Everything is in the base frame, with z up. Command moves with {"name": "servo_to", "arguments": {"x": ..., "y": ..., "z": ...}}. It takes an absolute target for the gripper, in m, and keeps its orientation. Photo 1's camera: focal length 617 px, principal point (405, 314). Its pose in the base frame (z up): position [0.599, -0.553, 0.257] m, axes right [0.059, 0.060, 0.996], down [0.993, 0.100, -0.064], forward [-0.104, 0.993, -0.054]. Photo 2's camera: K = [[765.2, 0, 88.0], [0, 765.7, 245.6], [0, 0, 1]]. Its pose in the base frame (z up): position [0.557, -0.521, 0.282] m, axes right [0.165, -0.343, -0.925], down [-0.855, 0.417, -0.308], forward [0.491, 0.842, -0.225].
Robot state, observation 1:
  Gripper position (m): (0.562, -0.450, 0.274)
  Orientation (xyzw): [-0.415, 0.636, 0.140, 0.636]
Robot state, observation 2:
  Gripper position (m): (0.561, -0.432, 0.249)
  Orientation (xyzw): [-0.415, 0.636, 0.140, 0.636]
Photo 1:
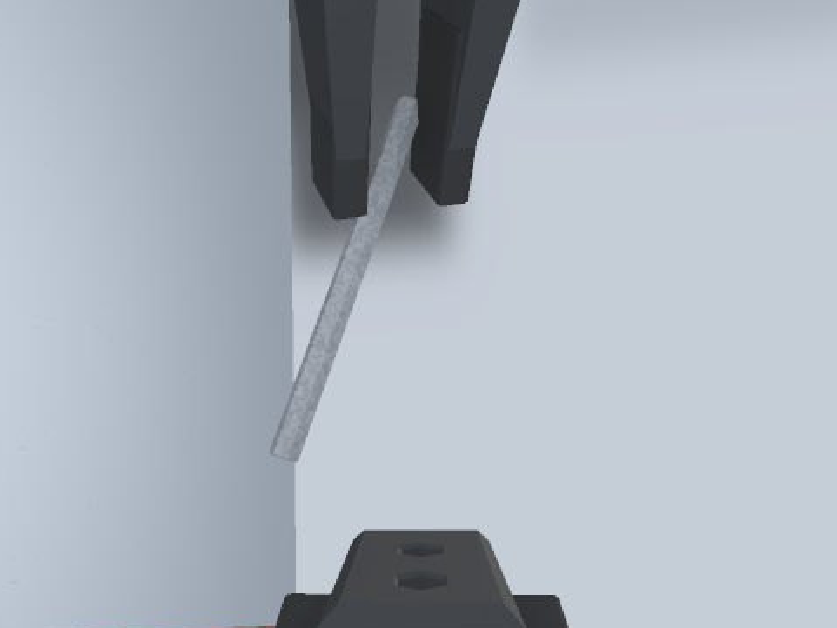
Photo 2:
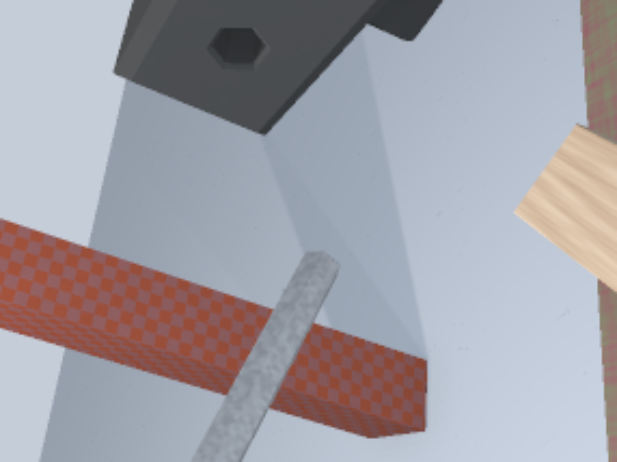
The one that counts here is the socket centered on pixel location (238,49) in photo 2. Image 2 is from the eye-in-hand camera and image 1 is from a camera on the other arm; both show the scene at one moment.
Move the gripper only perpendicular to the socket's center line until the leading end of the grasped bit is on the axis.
{"name": "servo_to", "arguments": {"x": 0.562, "y": -0.450, "z": 0.274}}
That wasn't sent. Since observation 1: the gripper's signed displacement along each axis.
(-0.001, 0.018, -0.025)
